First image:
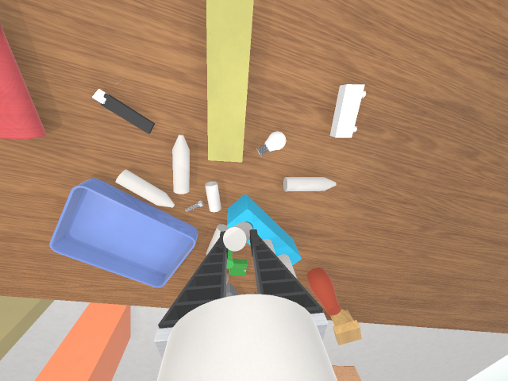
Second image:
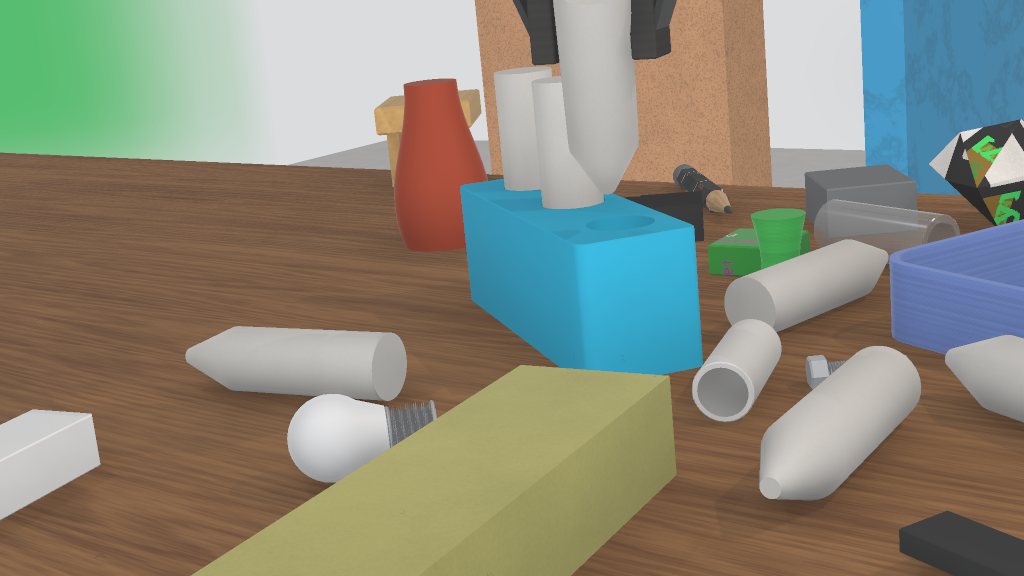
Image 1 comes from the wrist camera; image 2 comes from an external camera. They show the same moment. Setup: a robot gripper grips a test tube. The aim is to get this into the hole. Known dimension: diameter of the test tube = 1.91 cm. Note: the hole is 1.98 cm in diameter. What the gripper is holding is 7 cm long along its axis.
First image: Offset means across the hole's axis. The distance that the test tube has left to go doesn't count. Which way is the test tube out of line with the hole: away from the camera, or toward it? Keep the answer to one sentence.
It is out of line toward the camera.
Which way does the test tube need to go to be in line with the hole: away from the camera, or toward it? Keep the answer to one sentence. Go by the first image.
It needs to go away from the camera.
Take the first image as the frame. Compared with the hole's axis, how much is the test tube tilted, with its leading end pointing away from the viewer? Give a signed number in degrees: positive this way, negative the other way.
32
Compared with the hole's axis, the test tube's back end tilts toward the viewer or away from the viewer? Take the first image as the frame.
toward
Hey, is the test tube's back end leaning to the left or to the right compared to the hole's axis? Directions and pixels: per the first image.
left
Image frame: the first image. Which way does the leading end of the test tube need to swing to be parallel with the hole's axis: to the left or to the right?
left
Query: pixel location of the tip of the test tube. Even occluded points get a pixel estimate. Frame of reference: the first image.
[246, 228]
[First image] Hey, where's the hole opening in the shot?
[245, 228]
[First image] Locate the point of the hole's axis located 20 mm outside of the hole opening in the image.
[246, 238]
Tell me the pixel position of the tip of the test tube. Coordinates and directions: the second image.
[607, 188]
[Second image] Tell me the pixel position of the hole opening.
[620, 222]
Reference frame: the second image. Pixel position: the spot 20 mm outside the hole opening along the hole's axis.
[614, 153]
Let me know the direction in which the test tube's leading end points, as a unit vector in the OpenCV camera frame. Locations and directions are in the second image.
[0.11, 0.68, 0.73]
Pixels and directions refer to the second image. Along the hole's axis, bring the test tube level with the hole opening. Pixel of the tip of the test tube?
[610, 228]
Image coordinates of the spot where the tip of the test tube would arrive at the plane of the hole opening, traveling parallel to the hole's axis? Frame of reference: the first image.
[245, 222]
